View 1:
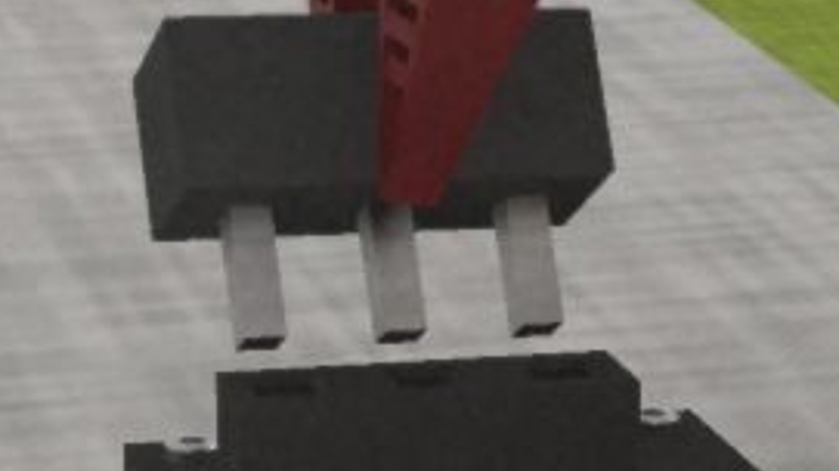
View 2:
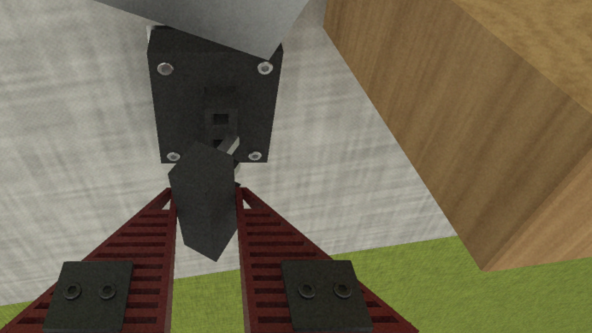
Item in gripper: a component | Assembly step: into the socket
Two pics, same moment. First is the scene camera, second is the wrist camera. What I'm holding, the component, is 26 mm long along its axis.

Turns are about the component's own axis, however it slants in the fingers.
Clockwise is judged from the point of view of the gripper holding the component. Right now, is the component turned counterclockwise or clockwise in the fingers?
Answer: Counterclockwise

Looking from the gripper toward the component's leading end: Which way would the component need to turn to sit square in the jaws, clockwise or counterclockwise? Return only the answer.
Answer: Clockwise

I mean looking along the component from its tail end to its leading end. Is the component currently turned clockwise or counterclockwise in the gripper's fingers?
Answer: Counterclockwise
